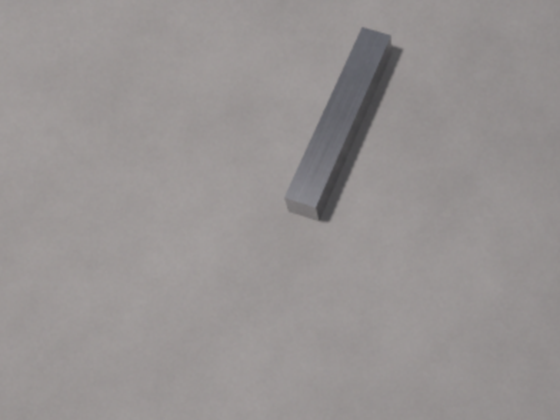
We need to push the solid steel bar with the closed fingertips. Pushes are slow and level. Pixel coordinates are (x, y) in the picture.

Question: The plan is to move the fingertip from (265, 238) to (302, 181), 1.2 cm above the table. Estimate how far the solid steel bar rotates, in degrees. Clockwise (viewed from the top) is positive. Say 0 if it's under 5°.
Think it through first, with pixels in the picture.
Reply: In the picture, it goes mostly up.
The center of mass is at (341, 120).
The push's line passes through the center of mass.
Pushing up, through the center of mass, slides it with almost no turn.
Answer: 0
